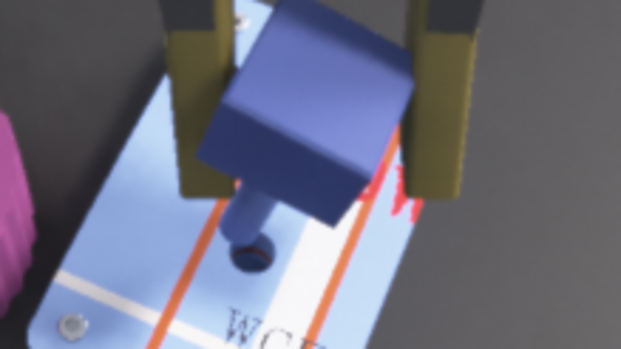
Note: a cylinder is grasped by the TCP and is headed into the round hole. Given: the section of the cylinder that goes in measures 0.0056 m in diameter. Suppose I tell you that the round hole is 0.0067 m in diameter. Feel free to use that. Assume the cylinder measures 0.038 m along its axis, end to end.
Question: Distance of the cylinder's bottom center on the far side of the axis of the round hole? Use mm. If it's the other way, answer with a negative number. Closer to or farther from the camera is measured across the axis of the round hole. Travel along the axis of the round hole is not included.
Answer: -0.3
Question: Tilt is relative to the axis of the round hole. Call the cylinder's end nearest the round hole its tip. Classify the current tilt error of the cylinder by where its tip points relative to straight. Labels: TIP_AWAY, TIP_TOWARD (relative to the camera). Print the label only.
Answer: TIP_TOWARD
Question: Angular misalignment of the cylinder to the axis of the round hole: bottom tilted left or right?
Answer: left
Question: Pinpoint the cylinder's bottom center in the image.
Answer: [238, 226]
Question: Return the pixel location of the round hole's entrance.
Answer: [252, 252]
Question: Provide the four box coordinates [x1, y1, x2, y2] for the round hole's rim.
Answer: [228, 230, 276, 274]
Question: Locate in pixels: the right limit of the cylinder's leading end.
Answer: [258, 231]
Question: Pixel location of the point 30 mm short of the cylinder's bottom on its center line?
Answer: [305, 115]
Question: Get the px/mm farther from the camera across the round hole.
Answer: 6.6
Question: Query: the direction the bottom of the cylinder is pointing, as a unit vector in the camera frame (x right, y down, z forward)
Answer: [-0.42, 0.41, 0.81]
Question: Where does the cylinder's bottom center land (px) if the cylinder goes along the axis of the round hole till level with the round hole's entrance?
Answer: [236, 251]
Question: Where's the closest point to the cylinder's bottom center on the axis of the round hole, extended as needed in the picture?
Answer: [256, 227]
